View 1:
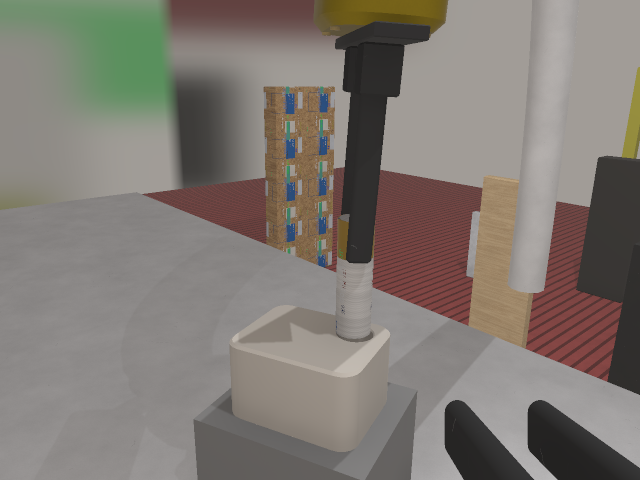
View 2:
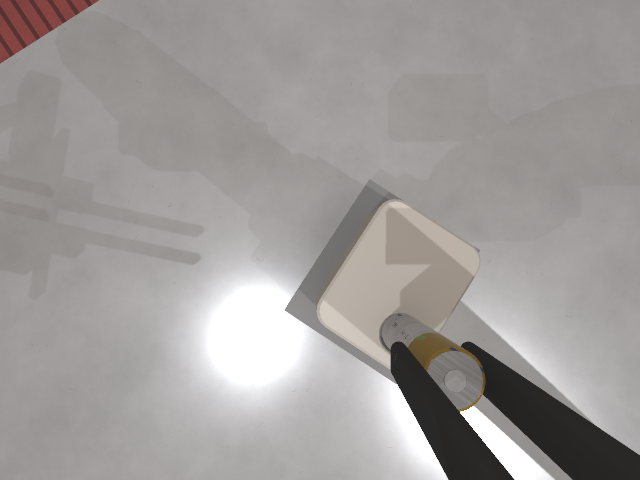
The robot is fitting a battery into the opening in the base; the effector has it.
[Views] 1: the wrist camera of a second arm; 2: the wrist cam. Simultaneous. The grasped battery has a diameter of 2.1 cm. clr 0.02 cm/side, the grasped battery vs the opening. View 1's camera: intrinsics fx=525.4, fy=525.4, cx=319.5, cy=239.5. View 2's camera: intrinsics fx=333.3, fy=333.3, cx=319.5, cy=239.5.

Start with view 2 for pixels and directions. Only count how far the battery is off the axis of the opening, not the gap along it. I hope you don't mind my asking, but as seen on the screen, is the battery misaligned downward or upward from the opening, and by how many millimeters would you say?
Upward, 1 mm

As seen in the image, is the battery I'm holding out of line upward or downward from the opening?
upward

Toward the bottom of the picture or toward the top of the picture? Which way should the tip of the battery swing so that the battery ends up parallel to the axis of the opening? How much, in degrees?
0°

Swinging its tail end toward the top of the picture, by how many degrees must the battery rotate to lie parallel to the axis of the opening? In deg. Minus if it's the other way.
0
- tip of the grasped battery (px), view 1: (352, 331)
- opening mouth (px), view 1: (355, 333)
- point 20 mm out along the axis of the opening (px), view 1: (356, 302)
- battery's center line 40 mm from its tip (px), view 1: (354, 268)
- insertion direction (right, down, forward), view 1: [-0.01, 0.96, 0.29]
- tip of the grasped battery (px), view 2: (401, 332)
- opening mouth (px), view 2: (400, 334)
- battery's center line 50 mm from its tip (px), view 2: (433, 361)
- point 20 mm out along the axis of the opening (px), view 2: (410, 344)
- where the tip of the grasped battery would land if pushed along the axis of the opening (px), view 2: (400, 332)
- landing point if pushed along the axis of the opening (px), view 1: (352, 332)
